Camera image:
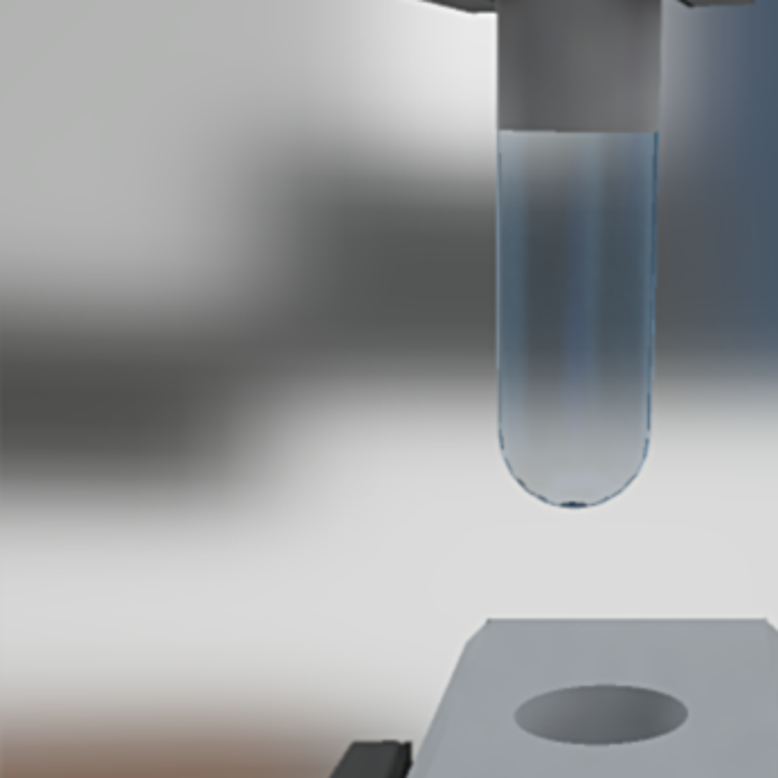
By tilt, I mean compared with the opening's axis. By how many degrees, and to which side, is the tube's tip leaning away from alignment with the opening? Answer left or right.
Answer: 2 degrees, left

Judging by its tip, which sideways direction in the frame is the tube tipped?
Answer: Left

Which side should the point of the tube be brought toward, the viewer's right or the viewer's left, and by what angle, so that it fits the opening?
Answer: The viewer's right, 2°

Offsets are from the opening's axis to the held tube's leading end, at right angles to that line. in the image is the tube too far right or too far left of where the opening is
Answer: too far left

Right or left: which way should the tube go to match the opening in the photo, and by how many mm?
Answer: Right, 1.6 mm
